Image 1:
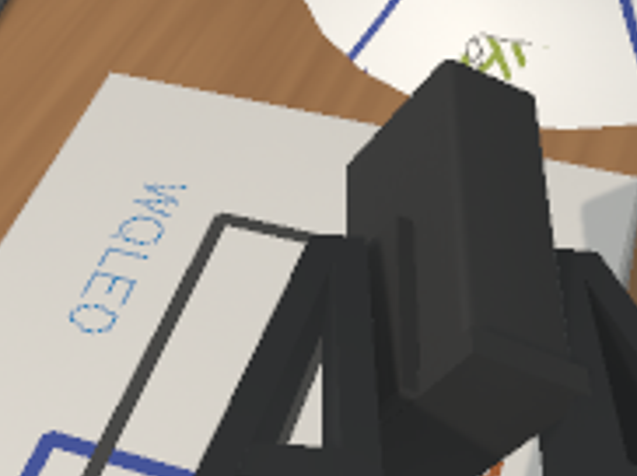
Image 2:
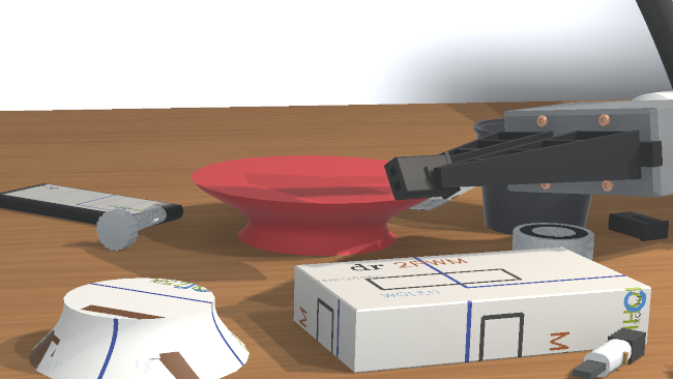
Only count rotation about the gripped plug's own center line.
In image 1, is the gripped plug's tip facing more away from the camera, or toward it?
Away
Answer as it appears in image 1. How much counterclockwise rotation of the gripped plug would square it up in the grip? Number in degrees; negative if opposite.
25
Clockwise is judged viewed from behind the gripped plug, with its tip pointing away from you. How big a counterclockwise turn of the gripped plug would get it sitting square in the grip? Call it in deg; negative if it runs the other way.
25
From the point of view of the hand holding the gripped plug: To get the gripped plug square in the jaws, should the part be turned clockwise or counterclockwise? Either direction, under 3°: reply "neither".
Counterclockwise
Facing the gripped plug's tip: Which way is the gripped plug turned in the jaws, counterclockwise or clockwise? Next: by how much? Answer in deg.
Counterclockwise, 25°
